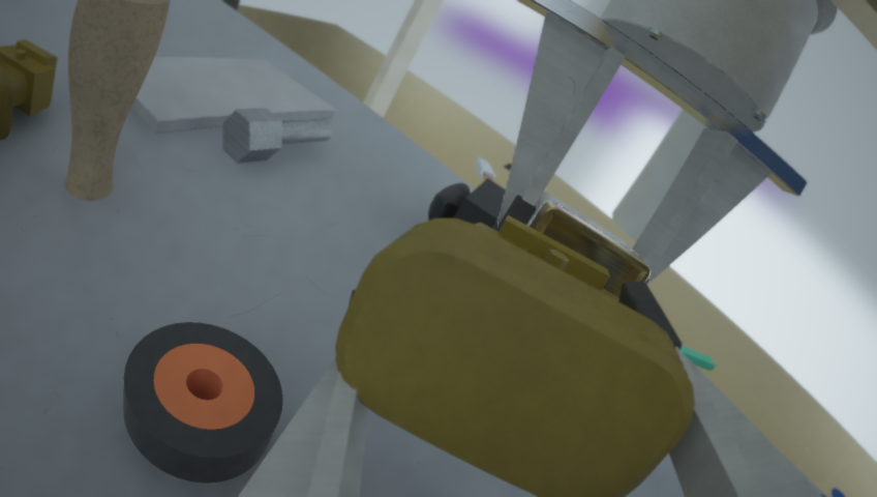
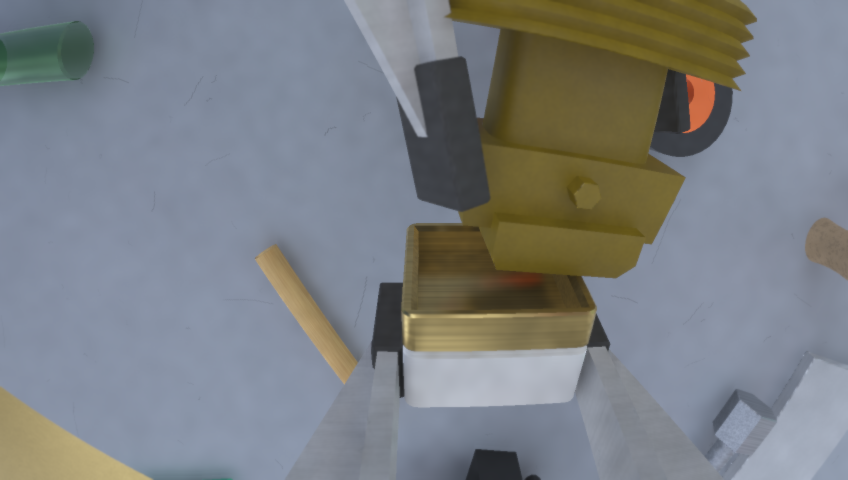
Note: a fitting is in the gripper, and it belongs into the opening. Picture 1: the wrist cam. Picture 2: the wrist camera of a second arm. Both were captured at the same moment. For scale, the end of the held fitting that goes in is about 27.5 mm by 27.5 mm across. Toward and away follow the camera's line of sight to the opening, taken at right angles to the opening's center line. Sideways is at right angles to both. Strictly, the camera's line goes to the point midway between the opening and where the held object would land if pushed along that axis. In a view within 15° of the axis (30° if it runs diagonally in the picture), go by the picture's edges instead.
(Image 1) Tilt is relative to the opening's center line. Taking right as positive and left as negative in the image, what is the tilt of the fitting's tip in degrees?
6.8°

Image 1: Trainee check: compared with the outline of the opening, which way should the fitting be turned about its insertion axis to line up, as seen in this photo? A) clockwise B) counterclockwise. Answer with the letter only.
A

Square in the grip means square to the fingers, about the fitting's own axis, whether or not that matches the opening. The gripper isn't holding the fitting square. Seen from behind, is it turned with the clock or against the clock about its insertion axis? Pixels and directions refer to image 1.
It's turned with the clock.

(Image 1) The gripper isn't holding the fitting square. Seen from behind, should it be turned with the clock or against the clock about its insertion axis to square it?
It should be turned against the clock.

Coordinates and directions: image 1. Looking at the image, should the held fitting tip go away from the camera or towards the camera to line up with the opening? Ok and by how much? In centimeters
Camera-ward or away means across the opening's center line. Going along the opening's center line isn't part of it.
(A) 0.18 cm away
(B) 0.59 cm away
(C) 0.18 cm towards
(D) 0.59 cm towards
B

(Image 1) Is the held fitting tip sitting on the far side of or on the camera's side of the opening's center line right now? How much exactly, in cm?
camera's side, 0.59 cm

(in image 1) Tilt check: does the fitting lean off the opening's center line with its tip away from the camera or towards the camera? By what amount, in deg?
away, 4.5°

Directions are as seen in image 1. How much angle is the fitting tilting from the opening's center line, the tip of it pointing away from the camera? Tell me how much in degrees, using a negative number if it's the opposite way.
4.5

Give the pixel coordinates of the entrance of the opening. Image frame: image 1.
[569, 291]

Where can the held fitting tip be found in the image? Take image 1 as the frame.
[532, 285]

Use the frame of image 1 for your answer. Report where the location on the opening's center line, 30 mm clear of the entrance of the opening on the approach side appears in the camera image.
[591, 344]

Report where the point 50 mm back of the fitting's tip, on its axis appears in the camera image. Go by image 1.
[513, 383]

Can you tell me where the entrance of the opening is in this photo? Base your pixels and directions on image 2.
[492, 261]

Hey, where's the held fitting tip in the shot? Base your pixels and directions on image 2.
[540, 243]

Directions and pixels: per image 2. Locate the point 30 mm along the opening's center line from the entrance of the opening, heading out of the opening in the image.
[502, 106]

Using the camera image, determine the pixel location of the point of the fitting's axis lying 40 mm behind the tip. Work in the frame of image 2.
[587, 40]

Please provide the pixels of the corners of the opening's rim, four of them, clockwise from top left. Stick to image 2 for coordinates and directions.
[418, 227], [547, 227], [583, 304], [416, 306]

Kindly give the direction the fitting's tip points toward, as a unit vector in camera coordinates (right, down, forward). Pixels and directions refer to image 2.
[-0.14, 0.89, 0.44]

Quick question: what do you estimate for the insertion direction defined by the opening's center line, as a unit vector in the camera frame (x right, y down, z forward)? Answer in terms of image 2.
[0.00, 0.88, 0.48]

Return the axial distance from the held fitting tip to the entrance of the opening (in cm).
0.22 cm

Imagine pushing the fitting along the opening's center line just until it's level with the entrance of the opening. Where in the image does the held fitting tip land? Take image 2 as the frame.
[539, 253]

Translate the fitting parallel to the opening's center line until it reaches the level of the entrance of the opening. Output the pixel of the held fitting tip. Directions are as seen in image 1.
[531, 282]
